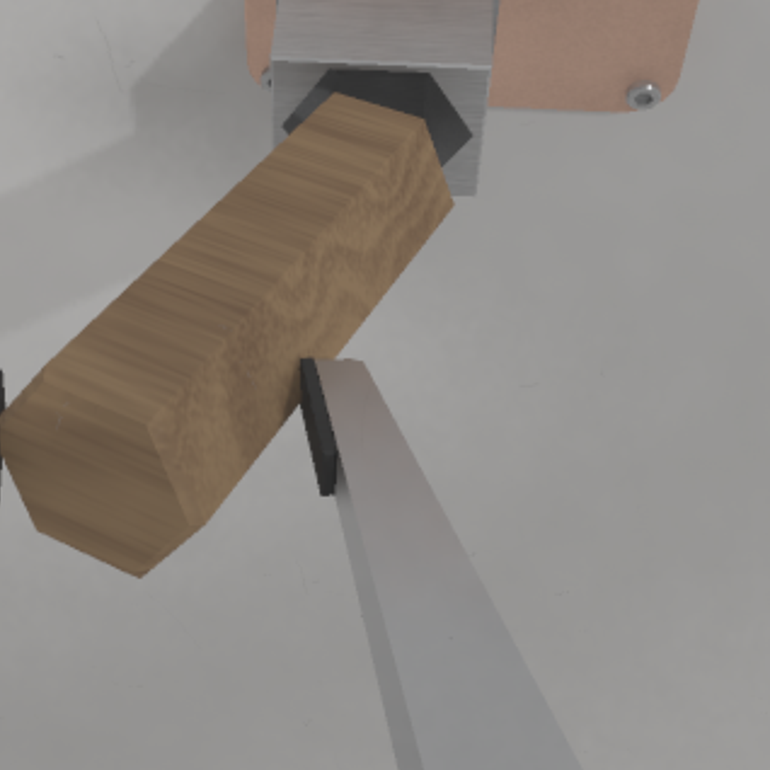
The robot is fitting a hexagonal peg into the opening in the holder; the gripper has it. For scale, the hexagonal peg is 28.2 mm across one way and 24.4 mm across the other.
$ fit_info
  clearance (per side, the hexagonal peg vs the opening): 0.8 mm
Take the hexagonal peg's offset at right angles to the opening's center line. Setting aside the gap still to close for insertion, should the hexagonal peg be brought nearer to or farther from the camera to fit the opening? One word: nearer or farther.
farther

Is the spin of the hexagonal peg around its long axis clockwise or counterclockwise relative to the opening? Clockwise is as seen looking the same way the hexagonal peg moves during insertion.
clockwise

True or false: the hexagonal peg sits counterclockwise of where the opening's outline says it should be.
False.

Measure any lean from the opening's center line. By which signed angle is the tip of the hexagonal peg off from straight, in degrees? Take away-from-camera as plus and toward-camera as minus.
+20°

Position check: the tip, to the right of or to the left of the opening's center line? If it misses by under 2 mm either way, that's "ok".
ok
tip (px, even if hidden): [368, 173]
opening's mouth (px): [376, 130]
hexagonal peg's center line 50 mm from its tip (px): [223, 332]
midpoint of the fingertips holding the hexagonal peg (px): [151, 383]
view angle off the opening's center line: 45°
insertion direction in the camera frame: [0.18, -0.75, 0.64]
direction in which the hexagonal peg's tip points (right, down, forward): [0.51, -0.43, 0.74]
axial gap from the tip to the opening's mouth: 11.6 mm
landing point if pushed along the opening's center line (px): [373, 119]
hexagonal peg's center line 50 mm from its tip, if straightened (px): [346, 450]
